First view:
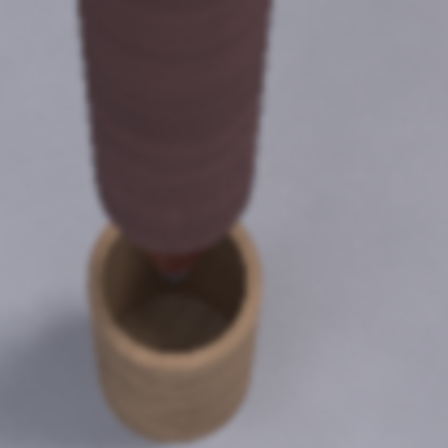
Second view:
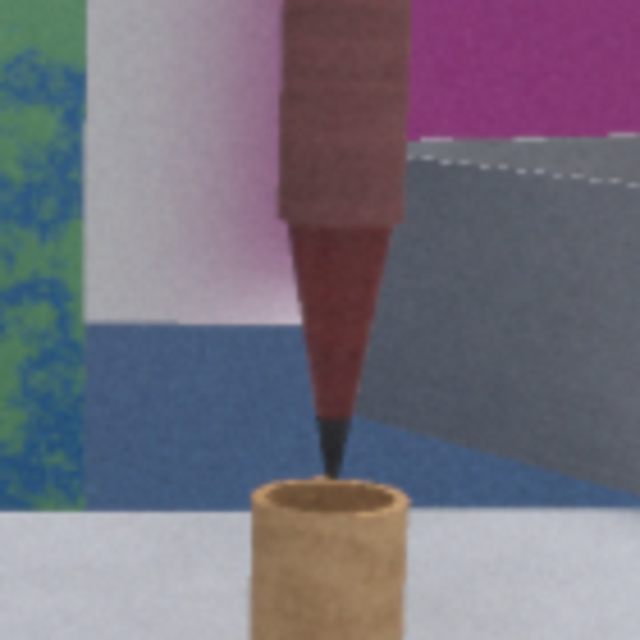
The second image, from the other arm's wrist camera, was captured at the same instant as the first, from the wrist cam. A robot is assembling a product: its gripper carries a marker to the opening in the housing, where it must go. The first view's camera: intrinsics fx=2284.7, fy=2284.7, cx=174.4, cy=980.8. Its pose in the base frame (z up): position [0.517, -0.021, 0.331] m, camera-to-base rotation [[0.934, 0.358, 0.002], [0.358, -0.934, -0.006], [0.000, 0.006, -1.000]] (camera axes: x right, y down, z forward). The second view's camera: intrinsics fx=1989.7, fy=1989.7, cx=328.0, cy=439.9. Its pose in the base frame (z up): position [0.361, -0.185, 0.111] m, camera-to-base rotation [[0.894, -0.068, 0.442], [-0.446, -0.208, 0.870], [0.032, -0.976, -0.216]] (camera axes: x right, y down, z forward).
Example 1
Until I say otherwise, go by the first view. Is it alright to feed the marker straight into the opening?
Yes. It's lined up and straight, so guide it straight in.
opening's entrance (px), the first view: [174, 281]
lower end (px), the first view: [174, 276]
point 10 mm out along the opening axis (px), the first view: [174, 256]
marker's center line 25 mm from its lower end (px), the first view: [174, 209]
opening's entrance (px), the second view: [330, 497]
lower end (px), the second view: [332, 478]
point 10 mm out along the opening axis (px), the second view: [333, 428]
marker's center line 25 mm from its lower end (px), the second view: [337, 304]
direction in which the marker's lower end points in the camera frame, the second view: [-0.03, 0.98, 0.21]
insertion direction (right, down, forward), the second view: [-0.03, 0.98, 0.22]
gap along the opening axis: 3 mm
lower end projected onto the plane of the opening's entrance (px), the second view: [331, 497]
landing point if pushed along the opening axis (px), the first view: [174, 282]
